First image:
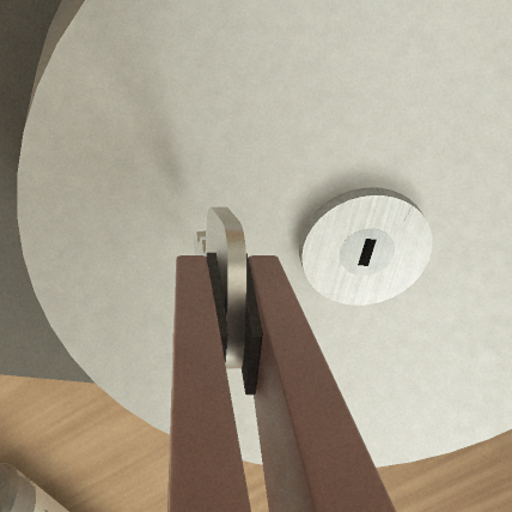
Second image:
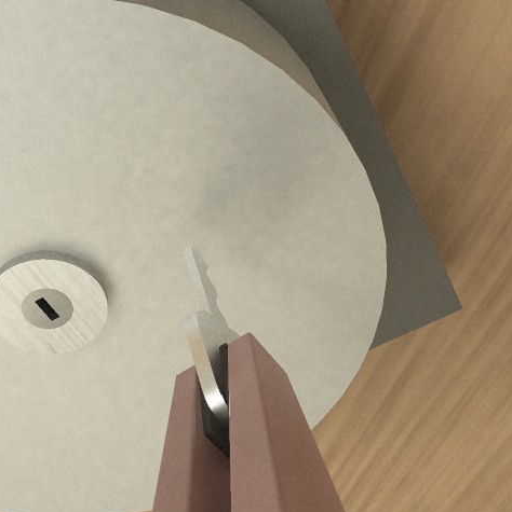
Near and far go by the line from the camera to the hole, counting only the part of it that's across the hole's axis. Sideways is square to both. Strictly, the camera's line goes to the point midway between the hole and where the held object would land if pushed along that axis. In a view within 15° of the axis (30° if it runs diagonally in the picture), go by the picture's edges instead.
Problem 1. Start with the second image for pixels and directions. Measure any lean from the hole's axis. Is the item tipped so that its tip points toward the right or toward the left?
Its tip points toward the left.
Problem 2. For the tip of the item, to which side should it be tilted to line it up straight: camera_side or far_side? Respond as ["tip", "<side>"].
["tip", "far_side"]
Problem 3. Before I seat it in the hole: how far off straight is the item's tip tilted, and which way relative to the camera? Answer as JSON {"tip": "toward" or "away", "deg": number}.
{"tip": "toward", "deg": 15.8}
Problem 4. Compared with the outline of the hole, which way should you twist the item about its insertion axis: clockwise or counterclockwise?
Twist it clockwise.
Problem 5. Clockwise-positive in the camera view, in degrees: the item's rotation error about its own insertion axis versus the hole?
-7.1°
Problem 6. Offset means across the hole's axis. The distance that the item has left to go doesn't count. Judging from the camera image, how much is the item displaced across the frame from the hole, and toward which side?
35.4 mm toward the right
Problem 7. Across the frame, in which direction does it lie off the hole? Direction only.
right
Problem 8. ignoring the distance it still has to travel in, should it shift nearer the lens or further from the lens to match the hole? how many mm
further from the lens, 19.8 mm
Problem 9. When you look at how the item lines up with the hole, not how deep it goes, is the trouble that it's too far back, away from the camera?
No
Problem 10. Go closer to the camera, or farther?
Farther.
